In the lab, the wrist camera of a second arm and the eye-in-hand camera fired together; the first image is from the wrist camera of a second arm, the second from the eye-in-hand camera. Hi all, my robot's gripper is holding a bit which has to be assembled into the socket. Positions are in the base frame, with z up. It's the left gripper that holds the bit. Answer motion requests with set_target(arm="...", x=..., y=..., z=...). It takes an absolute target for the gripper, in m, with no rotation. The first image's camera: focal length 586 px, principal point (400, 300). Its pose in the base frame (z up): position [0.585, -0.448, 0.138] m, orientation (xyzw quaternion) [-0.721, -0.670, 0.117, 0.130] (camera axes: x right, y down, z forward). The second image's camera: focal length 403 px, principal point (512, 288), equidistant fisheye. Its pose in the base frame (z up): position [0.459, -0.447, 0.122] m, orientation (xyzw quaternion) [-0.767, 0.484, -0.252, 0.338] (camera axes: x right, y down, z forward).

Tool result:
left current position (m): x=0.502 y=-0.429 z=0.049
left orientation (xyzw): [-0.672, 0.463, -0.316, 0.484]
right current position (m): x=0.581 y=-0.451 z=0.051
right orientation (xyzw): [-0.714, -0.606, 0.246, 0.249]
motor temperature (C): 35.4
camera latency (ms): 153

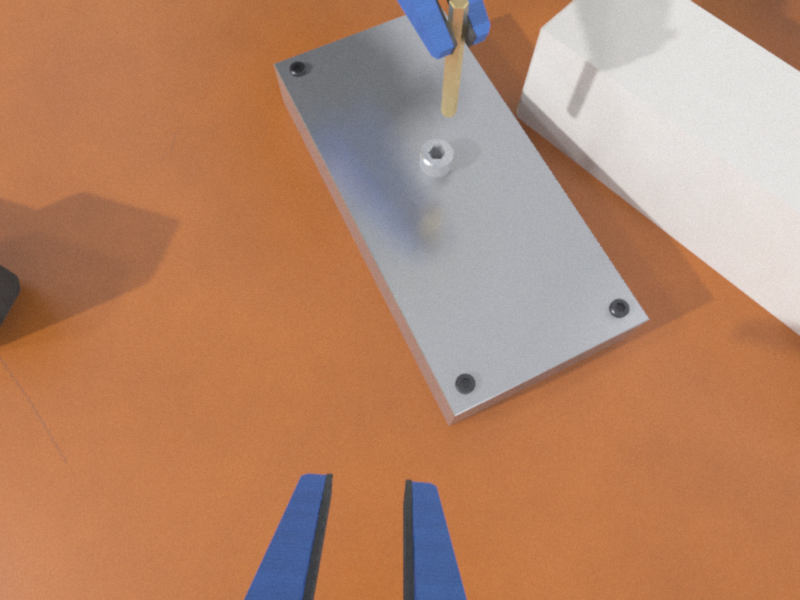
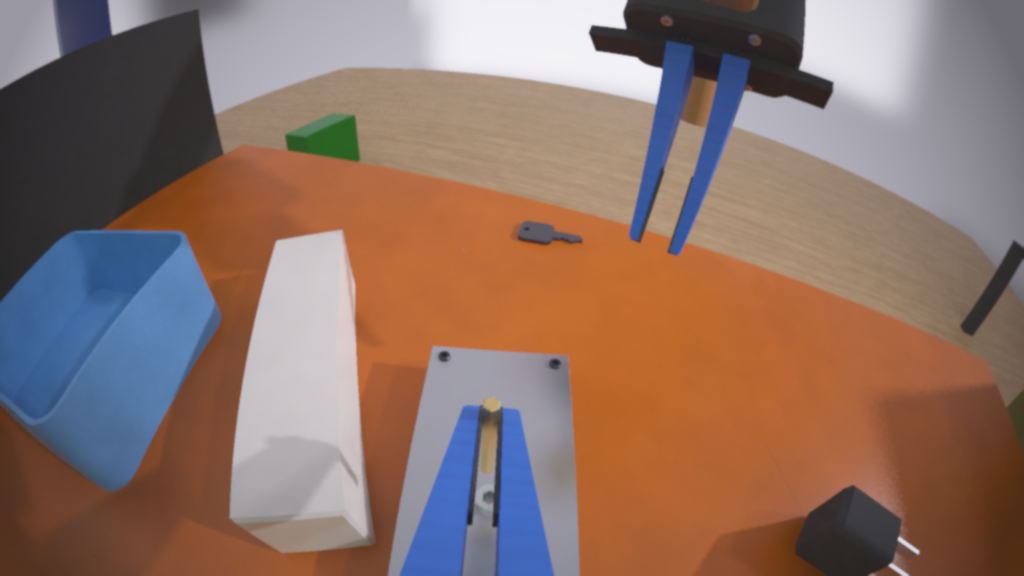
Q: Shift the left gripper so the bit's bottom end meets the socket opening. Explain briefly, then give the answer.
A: Now at x=0.502 y=-0.429 z=0.049
Move by x=-0.001 y=-0.001 z=-0.017
x: 0.502 - 0.001 = 0.501
y: -0.429 - 0.001 = -0.430
z: 0.049 - 0.017 = 0.032
Final answer: set_target(arm="left", x=0.501, y=-0.430, z=0.032)
